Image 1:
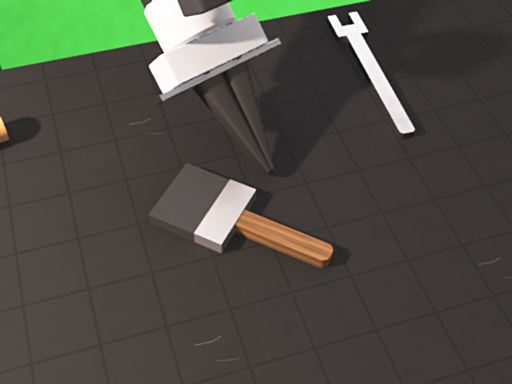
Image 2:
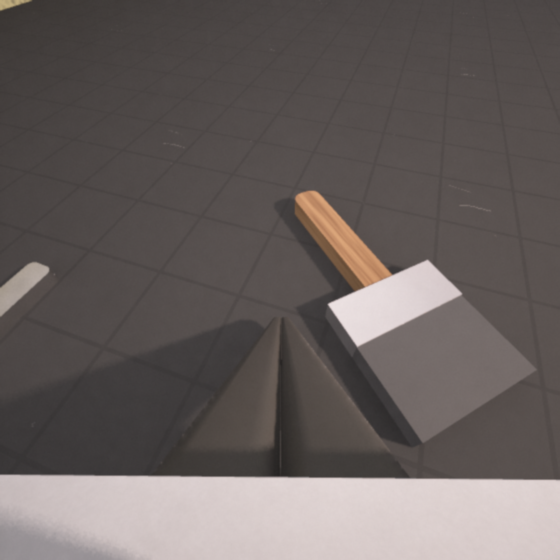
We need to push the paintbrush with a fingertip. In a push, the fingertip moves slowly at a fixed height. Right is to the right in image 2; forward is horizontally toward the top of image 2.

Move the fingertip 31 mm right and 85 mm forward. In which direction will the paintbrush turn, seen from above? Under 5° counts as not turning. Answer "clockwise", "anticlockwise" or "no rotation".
clockwise

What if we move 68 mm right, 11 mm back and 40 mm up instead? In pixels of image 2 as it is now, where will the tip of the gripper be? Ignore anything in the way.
(463, 305)
